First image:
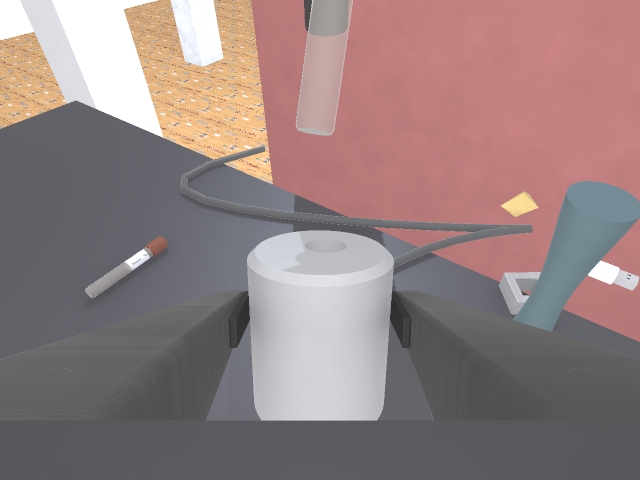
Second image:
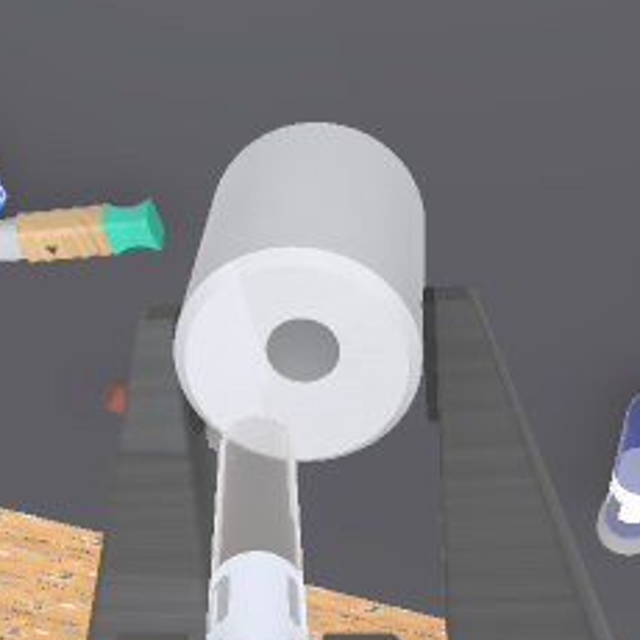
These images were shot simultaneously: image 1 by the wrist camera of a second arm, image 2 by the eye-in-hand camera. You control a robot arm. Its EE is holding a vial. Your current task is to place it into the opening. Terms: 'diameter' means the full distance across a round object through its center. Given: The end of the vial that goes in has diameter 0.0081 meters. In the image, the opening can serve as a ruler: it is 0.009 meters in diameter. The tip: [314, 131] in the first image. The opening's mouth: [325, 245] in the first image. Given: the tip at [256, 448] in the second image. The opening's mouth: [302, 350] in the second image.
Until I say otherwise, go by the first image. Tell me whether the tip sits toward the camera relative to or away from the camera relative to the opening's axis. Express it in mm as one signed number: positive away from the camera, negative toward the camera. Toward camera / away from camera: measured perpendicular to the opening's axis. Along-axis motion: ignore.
3
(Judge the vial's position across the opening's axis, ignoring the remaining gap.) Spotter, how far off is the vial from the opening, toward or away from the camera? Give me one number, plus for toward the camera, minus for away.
-3 mm
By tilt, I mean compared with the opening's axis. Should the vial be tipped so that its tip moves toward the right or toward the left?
Its tip should move toward the right.
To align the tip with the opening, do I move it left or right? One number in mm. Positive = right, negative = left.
3
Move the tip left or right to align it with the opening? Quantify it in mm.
3 mm right
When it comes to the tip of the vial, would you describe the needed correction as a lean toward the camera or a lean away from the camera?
Away
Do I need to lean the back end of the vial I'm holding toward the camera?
Yes.
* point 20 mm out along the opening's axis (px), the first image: [327, 152]
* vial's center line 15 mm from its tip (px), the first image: [324, 57]
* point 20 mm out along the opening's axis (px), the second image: [288, 449]
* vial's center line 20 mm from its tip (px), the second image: [256, 536]
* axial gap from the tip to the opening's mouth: 24 mm
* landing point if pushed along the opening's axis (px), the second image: [278, 329]
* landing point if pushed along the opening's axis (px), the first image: [313, 240]
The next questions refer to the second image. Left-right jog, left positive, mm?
-3 mm
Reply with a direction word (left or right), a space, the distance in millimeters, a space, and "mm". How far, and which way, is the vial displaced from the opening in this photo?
left 3 mm
